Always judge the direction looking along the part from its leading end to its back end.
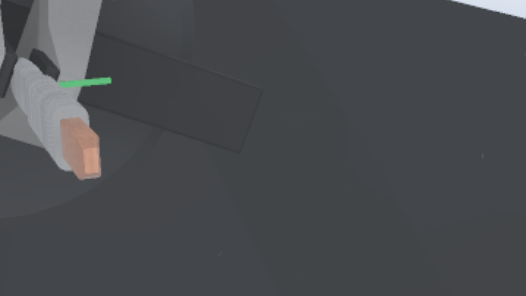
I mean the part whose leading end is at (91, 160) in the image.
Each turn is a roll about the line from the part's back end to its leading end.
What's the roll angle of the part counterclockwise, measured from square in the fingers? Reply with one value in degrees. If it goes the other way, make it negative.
23
